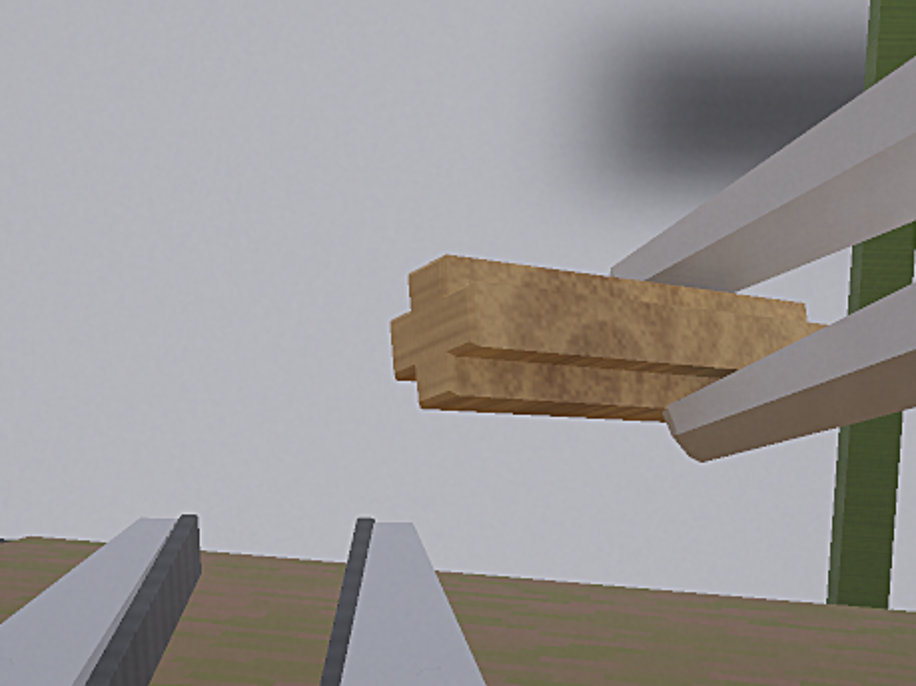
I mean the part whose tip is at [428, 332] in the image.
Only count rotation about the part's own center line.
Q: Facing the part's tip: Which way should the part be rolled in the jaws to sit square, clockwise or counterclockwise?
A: counterclockwise

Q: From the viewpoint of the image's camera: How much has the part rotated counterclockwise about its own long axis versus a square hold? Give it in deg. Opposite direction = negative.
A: -19.3
